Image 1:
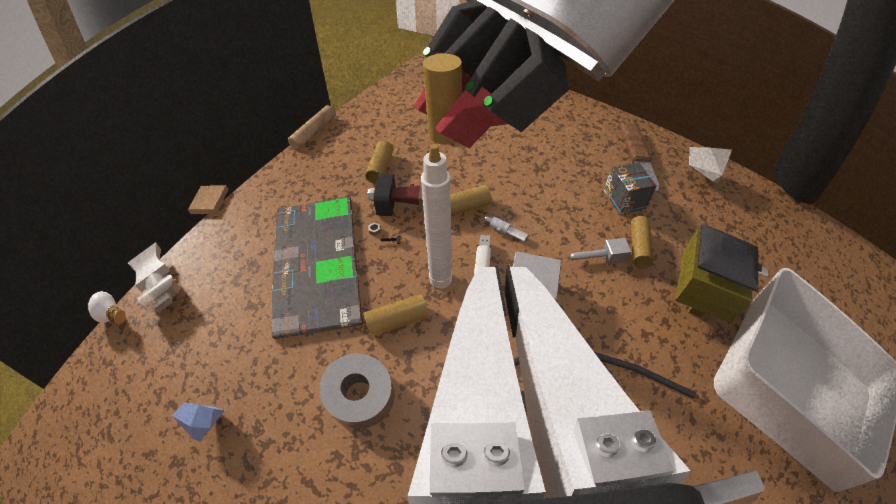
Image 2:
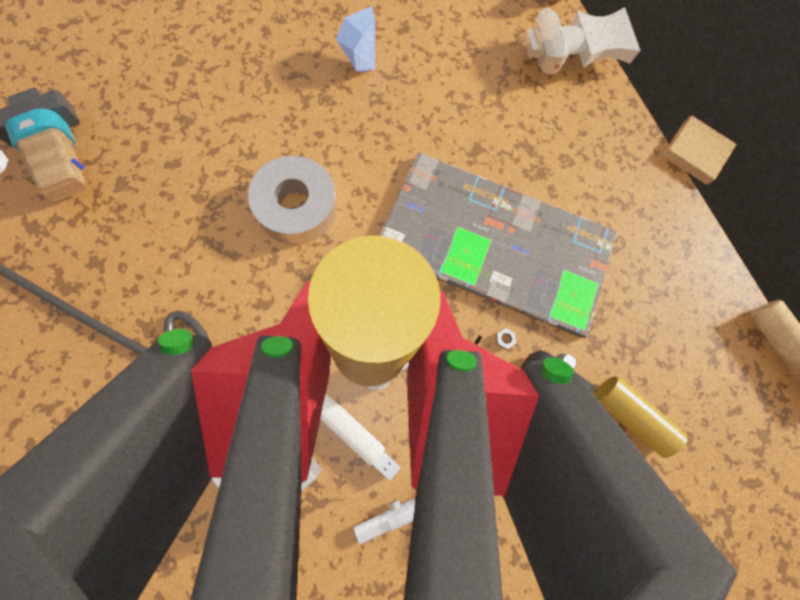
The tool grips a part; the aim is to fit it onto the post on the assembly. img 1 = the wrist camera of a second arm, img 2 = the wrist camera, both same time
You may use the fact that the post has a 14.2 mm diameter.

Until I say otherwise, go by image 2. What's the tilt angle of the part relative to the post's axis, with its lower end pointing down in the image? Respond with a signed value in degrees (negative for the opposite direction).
1
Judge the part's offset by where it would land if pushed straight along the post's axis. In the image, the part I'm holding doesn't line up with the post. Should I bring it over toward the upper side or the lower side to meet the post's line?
upper
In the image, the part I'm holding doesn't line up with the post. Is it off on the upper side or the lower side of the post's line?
lower
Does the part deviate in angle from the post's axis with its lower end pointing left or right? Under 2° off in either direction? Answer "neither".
neither
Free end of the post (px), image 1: (434, 146)
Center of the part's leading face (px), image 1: (445, 134)
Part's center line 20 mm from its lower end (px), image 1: (444, 103)
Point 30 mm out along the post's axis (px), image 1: (432, 100)
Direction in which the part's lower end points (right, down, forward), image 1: [0.03, 0.59, 0.81]
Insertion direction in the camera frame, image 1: [0.01, 0.60, 0.80]
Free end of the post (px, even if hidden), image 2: (389, 335)
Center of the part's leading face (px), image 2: (370, 347)
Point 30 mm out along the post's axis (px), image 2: (399, 310)
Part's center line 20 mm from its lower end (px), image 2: (372, 330)
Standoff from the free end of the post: 9.5 mm
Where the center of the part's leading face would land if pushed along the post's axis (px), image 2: (370, 352)
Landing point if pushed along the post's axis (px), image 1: (445, 148)
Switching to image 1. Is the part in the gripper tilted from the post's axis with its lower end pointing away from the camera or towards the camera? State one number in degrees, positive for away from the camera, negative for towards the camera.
1
